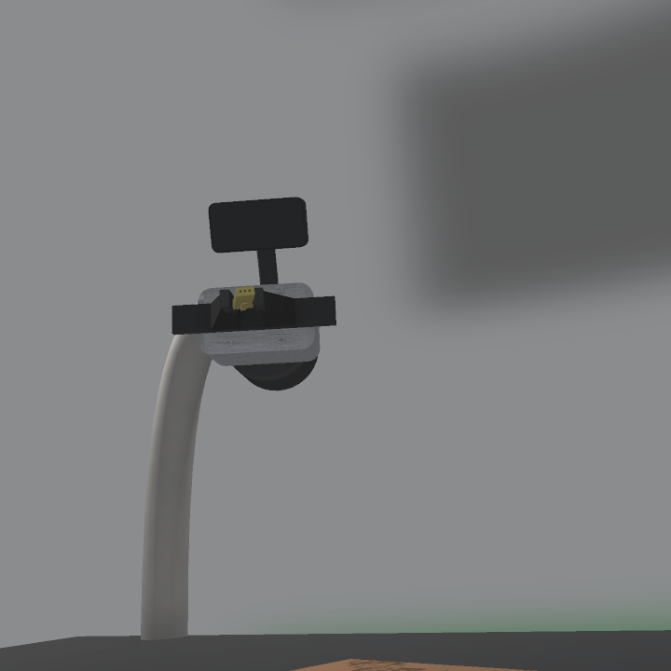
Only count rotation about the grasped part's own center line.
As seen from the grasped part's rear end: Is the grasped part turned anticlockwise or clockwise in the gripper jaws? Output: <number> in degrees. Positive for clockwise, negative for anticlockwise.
+5.5

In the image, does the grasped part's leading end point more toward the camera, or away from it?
toward

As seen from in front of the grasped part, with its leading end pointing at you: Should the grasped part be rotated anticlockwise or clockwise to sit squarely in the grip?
clockwise
